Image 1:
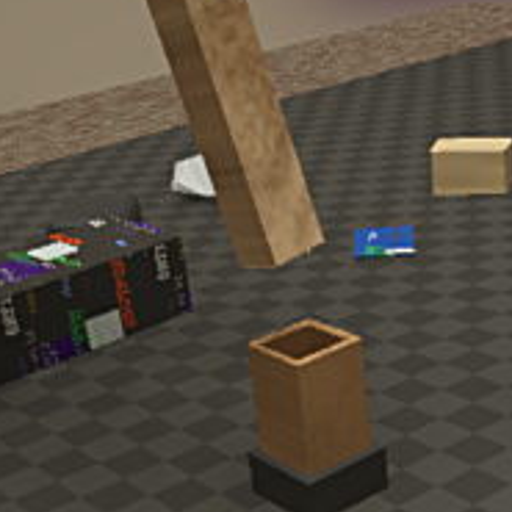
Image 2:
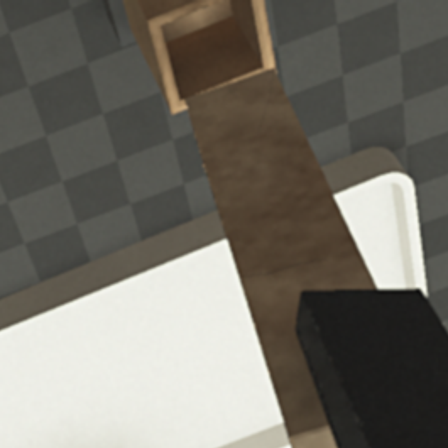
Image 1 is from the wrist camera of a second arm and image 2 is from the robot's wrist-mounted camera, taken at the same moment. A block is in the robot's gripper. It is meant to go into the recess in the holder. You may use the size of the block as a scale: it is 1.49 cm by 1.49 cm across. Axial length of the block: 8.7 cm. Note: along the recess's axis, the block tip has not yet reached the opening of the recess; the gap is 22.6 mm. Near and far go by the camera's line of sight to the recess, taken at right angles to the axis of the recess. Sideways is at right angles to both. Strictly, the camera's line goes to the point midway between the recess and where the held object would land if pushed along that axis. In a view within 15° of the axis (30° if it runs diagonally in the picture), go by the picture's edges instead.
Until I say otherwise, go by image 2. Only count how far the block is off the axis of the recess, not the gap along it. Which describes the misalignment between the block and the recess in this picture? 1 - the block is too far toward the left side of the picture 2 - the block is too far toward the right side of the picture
1
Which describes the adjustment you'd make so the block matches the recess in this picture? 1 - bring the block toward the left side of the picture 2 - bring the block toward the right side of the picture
2
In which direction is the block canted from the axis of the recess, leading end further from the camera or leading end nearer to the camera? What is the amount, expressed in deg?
13° further
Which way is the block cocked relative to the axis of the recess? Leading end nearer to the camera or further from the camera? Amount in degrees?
13° further
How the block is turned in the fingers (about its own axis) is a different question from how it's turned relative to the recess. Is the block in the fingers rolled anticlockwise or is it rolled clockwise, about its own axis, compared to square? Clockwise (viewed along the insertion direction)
anticlockwise
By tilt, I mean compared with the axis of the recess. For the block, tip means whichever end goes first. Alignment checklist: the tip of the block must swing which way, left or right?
left
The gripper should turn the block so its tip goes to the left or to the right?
So the tip goes to the left.
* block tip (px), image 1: (282,254)
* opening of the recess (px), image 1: (303,340)
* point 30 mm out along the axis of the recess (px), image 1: (289,221)
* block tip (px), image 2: (238,123)
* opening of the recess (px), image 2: (214,49)
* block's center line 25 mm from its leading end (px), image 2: (266,195)
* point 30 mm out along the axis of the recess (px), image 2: (269,145)
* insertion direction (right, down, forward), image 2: [-0.20, -0.74, 0.65]
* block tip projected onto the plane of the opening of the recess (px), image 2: (199,51)
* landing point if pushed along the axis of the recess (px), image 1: (293,343)
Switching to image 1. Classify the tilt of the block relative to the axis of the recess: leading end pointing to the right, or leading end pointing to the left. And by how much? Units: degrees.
12° right
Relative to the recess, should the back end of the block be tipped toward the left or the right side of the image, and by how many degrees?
Toward the right side, 12 degrees
